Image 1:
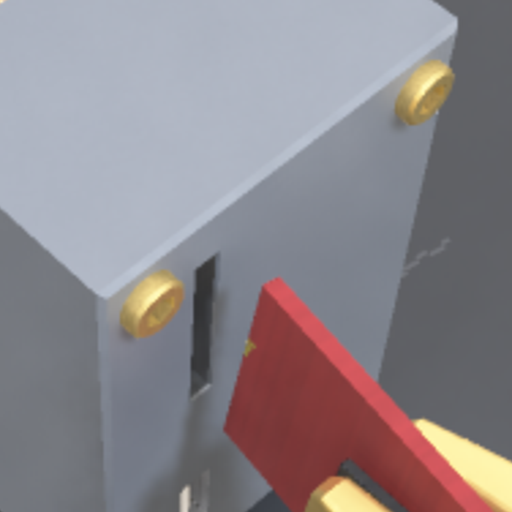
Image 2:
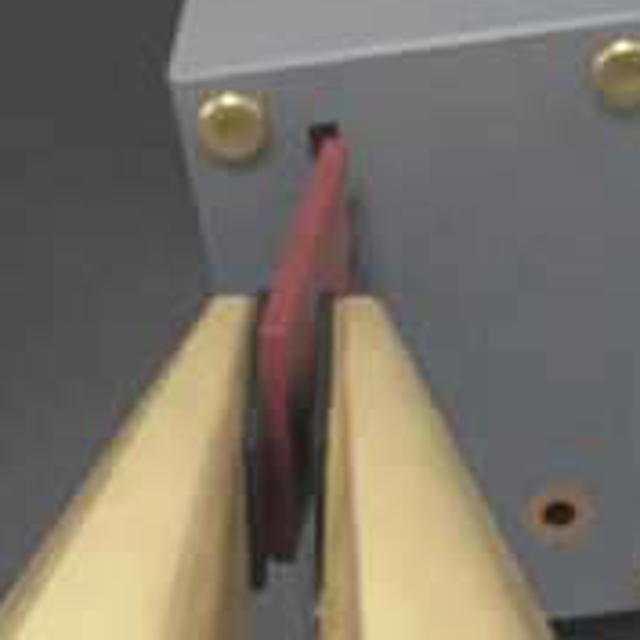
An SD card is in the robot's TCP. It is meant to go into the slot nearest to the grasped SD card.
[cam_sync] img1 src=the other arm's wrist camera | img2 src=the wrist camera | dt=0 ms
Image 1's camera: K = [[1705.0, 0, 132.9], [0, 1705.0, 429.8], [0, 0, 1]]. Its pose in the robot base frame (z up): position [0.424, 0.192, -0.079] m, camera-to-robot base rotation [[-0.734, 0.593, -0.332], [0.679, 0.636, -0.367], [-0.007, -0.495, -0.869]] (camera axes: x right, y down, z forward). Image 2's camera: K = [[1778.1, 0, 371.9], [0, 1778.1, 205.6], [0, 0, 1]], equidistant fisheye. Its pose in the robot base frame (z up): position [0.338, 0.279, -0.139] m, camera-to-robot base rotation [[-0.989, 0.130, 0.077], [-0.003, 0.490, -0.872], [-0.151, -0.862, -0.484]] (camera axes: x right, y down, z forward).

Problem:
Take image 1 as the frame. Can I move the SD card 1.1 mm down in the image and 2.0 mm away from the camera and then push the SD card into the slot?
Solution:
Not yet. Tilt the SD card's back end 6.8 degrees up in the image and 3.7 degrees away from the camera, pivoting on its leading end. Twist it 8.7 degrees counterclockwise, as seen from its back end. Then make that move, and push it straight in.
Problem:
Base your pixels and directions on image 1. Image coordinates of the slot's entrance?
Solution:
(204,331)
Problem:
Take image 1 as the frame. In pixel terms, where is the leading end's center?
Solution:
(248,356)
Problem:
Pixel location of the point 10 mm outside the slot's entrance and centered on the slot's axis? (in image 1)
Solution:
(272,392)
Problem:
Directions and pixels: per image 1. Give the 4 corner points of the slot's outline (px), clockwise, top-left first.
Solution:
(197,269), (218,253), (210,385), (191,400)
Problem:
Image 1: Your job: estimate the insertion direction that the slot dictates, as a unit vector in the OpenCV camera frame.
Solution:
[-0.68, -0.64, 0.37]
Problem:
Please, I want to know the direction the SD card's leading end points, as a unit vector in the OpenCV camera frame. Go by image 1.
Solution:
[-0.57, -0.71, 0.41]
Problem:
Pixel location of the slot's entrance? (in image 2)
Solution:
(341,236)
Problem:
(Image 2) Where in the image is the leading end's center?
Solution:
(338,249)
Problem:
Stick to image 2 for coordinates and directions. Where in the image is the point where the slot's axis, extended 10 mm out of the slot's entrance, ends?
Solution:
(339,290)
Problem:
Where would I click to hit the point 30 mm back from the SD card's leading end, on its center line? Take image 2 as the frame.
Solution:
(281,439)
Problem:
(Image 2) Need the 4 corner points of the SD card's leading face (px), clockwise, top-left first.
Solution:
(325,137), (348,138), (350,353), (329,351)
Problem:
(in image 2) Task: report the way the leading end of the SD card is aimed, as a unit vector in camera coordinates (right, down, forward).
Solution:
[0.14, -0.50, 0.86]
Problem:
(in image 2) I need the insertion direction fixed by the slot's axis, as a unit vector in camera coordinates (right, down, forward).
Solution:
[0.00, -0.49, 0.87]
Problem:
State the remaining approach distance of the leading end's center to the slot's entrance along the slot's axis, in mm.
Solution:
6.2 mm
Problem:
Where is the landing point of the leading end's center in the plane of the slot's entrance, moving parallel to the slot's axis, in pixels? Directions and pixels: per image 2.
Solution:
(339,216)
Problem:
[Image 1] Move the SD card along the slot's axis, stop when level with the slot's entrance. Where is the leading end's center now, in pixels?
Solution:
(205,318)
